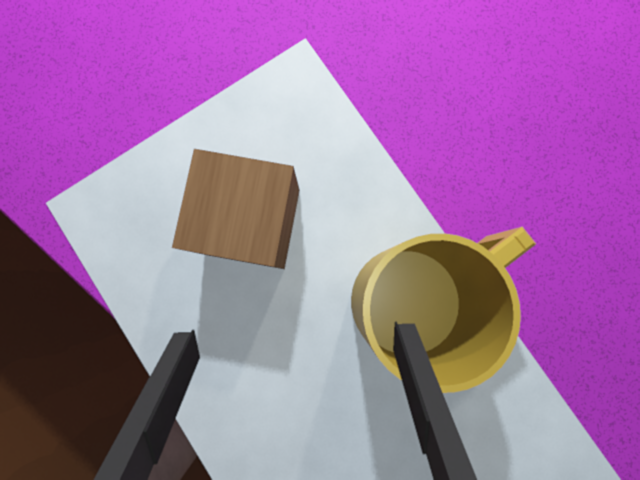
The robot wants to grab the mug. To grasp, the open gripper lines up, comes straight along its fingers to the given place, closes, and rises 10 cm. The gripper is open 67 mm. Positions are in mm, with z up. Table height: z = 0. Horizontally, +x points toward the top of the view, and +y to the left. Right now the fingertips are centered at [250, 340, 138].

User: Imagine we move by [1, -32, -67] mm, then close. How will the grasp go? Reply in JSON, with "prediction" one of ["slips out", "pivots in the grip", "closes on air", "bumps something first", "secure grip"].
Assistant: {"prediction": "secure grip"}
